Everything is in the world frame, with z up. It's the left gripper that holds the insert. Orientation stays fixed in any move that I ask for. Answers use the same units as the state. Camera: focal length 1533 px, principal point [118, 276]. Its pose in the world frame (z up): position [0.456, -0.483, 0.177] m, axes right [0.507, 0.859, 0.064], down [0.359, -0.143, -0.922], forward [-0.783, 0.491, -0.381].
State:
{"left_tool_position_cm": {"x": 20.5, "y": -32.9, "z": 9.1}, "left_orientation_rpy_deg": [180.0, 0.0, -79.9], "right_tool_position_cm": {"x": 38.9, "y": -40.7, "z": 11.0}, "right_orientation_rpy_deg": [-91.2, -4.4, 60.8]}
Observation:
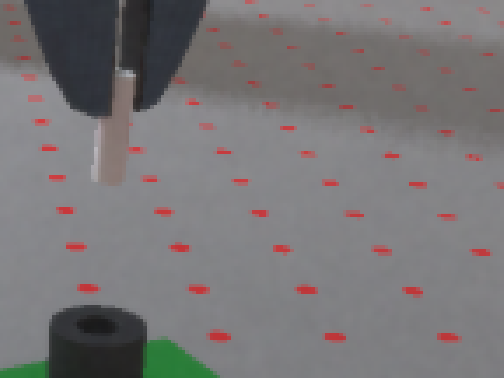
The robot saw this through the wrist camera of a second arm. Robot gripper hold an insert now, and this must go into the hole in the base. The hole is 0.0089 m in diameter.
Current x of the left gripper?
20.5 cm

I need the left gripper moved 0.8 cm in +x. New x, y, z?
{"x": 21.3, "y": -32.9, "z": 9.1}
